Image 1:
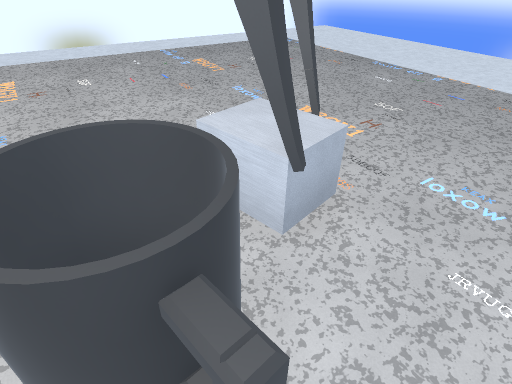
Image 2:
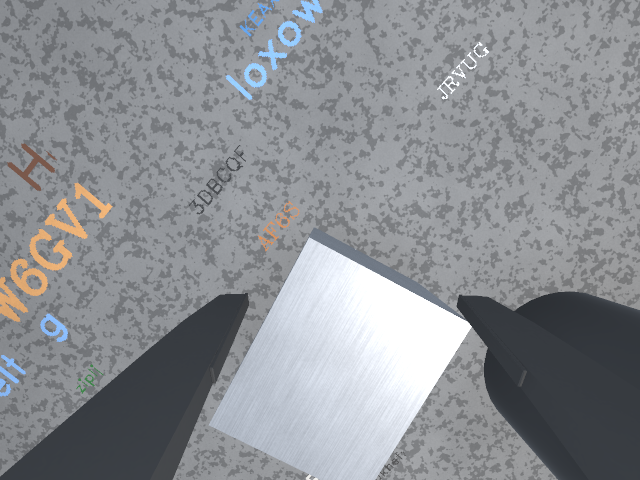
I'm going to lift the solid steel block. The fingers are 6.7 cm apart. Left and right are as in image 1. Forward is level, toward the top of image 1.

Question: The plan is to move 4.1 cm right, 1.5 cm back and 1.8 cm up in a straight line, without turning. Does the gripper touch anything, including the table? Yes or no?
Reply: No
